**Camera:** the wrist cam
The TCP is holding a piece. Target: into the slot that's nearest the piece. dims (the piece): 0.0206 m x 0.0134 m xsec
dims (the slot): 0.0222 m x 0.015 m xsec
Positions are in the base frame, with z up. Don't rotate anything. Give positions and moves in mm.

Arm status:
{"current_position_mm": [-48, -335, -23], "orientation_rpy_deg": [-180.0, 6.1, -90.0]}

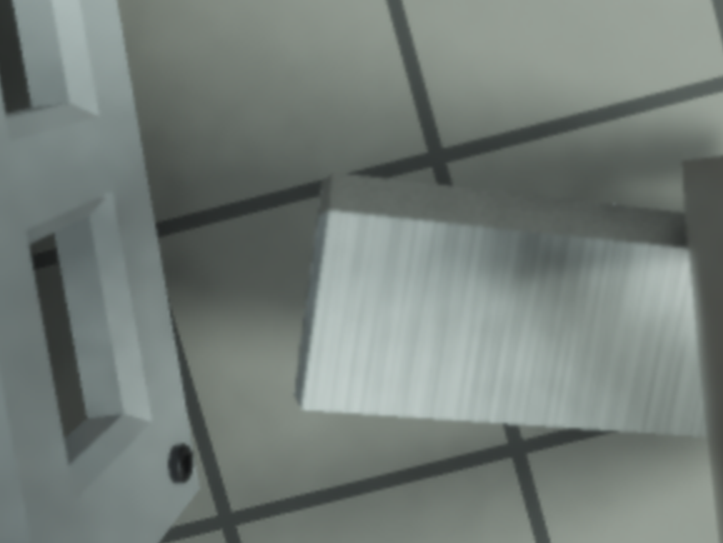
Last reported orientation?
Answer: [-180.0, 6.1, -90.0]
